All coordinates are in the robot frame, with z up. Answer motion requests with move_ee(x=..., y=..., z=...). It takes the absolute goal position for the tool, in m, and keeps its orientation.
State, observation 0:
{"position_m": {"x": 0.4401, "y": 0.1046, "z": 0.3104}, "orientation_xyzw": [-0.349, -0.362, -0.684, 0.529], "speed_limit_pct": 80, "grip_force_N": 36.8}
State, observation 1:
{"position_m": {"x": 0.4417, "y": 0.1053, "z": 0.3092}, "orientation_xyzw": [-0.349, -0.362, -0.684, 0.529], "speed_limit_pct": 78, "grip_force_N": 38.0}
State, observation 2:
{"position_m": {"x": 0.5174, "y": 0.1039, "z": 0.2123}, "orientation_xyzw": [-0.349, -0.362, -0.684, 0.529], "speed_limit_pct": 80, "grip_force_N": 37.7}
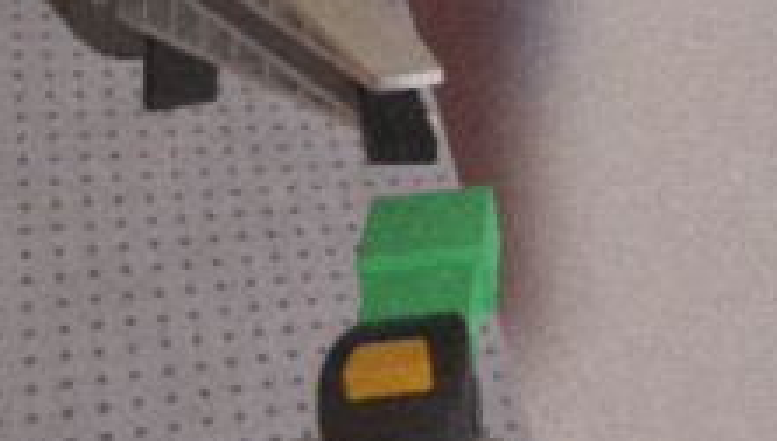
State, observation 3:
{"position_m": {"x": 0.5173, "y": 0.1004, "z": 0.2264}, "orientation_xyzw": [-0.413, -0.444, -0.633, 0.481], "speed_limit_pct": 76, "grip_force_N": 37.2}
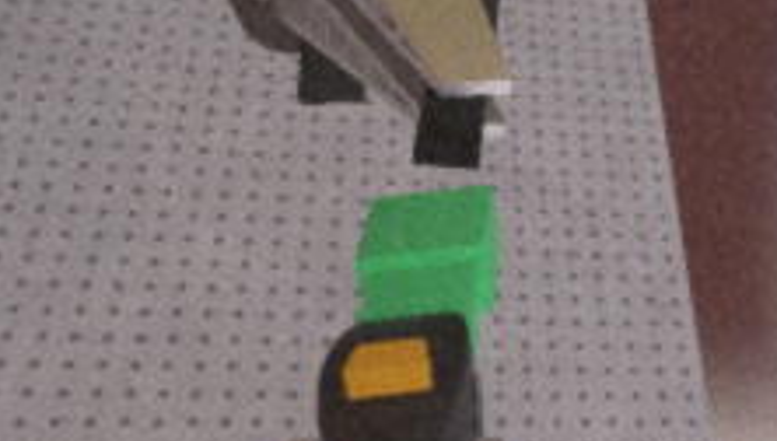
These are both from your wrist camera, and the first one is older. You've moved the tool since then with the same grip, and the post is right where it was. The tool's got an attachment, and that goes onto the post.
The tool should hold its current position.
move_ee(x=0.5173, y=0.1004, z=0.2264)
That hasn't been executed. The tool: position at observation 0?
{"x": 0.4401, "y": 0.1046, "z": 0.3104}
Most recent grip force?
37.2 N
